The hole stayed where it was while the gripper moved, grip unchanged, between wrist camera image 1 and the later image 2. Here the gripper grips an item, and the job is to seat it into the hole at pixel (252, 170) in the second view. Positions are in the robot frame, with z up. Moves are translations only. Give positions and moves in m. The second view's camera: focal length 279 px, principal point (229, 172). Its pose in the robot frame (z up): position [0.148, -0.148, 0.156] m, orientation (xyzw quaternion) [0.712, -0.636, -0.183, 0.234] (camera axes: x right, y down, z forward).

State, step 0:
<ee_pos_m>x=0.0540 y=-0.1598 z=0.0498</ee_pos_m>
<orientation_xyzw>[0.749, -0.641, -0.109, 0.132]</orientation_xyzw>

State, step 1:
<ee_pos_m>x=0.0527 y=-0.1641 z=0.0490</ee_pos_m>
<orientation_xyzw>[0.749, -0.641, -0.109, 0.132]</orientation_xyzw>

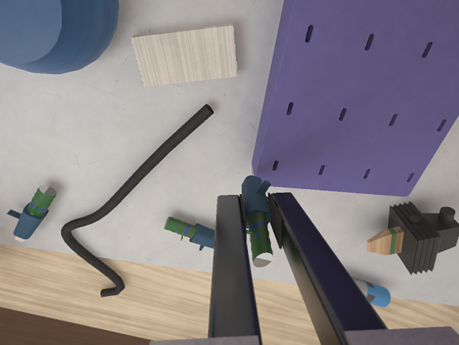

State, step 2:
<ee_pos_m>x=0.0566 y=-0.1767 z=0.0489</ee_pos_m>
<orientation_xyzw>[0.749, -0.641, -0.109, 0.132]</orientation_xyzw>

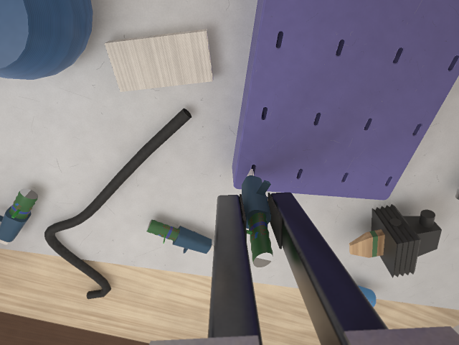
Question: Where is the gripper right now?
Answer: x=0.0566 y=-0.1767 z=0.0489

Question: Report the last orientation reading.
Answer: [0.749, -0.641, -0.109, 0.132]

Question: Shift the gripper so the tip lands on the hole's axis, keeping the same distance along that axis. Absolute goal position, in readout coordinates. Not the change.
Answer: x=0.0579 y=-0.1783 z=0.0489

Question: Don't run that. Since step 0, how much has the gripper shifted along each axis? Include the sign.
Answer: x=0.0026 y=-0.0169 z=-0.0009
